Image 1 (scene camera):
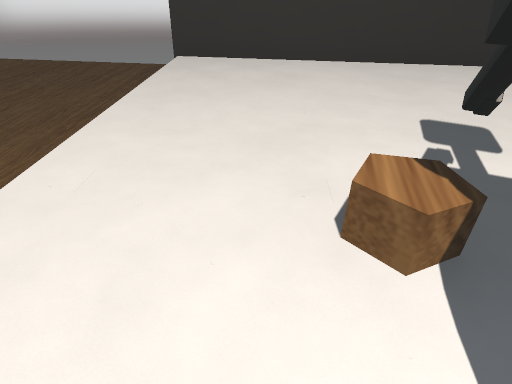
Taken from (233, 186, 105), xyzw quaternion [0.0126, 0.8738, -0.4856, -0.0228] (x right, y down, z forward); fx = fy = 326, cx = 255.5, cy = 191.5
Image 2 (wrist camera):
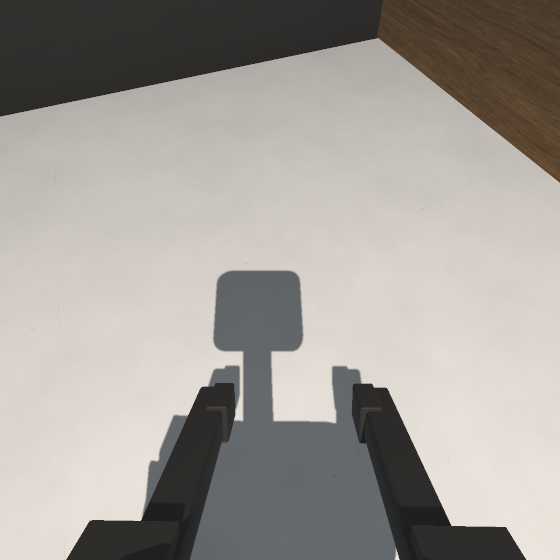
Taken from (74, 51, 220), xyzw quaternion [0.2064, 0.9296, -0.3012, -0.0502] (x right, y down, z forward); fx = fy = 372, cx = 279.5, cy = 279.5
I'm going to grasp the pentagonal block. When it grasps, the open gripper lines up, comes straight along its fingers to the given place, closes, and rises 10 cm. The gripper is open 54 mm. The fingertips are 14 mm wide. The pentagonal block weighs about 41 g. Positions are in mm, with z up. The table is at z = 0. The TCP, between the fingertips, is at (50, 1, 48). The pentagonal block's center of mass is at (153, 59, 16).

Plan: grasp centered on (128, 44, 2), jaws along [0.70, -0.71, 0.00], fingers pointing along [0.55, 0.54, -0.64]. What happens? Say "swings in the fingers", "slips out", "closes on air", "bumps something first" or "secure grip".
bumps something first
